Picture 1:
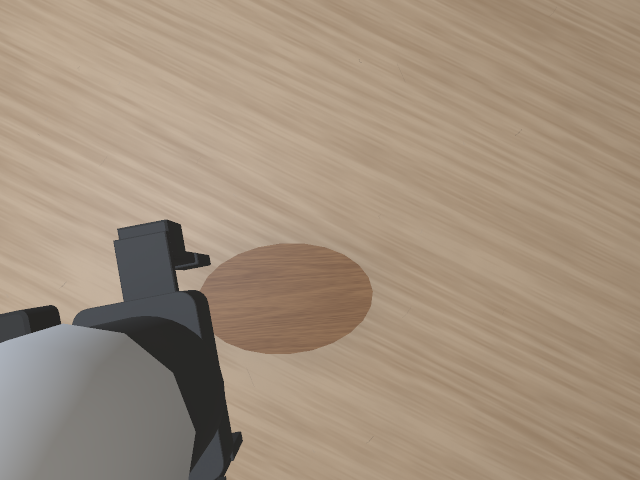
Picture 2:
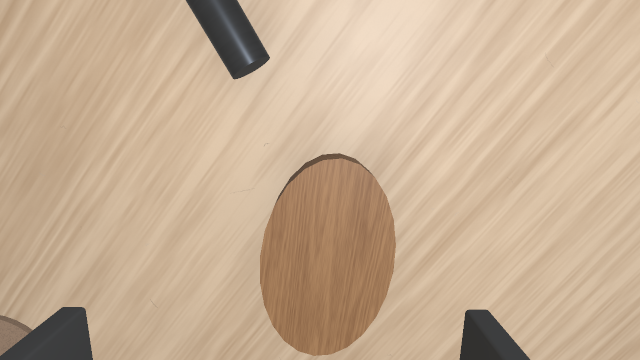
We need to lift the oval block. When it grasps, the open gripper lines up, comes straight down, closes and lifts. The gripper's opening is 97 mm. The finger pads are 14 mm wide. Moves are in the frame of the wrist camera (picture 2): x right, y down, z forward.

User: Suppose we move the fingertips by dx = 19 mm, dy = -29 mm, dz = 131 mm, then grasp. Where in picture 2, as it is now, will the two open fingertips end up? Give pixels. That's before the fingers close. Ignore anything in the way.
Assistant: (257, 197) and (405, 199)

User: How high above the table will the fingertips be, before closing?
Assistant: 11 mm

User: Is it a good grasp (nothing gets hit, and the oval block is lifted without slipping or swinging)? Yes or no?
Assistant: Yes

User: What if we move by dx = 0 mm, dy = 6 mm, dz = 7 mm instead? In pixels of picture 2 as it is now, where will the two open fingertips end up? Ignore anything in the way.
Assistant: (107, 344) and (451, 346)

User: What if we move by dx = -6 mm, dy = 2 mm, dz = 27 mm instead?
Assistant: (127, 303) and (412, 305)
